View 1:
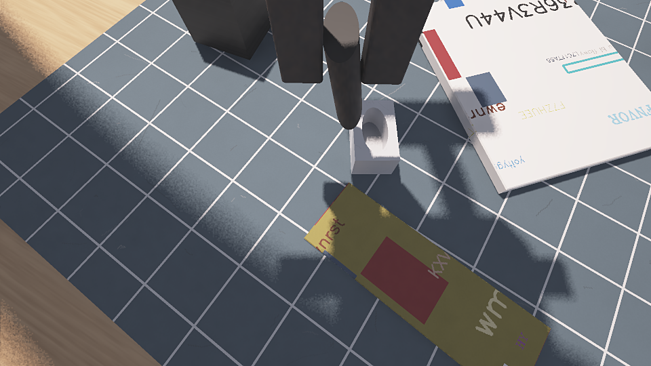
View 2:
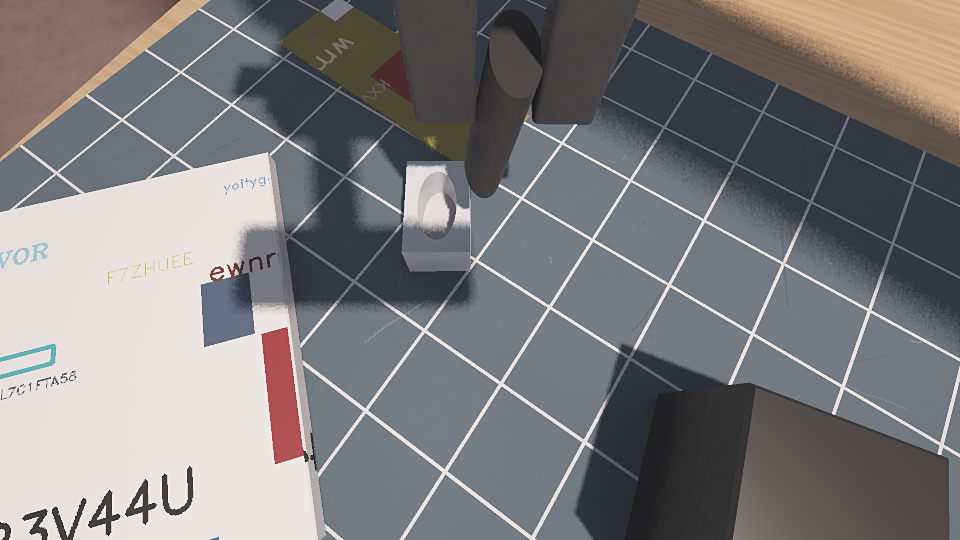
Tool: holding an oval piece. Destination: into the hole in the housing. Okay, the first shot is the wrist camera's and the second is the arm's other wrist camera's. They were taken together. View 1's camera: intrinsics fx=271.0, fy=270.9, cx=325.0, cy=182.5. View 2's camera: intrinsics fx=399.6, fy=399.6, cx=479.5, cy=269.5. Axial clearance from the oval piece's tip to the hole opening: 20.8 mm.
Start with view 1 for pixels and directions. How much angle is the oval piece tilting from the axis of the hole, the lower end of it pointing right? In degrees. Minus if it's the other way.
9
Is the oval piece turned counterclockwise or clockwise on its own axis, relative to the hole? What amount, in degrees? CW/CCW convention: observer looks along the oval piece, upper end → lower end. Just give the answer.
Clockwise, 1°
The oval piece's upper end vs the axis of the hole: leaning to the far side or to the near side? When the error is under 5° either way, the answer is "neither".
neither
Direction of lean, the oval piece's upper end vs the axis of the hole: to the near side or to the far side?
Near side
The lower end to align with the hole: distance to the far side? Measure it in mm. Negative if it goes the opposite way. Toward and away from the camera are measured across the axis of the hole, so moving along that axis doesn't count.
5
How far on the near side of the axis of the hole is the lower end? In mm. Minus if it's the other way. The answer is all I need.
5
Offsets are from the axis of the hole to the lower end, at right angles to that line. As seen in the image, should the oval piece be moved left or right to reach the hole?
Right
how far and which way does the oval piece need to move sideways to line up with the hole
14 mm right
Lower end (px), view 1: (348, 105)
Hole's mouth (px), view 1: (375, 129)
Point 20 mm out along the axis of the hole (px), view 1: (383, 103)
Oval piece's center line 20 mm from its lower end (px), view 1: (344, 69)
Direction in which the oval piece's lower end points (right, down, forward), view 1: [0.15, 0.33, 0.93]
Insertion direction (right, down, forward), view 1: [-0.01, 0.34, 0.94]
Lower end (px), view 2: (483, 161)
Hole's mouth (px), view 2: (437, 204)
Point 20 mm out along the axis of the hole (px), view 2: (430, 168)
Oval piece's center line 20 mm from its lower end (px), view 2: (499, 109)
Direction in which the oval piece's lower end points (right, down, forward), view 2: [-0.17, 0.35, 0.92]
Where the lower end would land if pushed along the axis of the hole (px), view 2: (482, 200)
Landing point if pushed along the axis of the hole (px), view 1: (344, 131)
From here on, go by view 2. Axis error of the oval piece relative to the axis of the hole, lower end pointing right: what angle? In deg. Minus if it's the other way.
-9
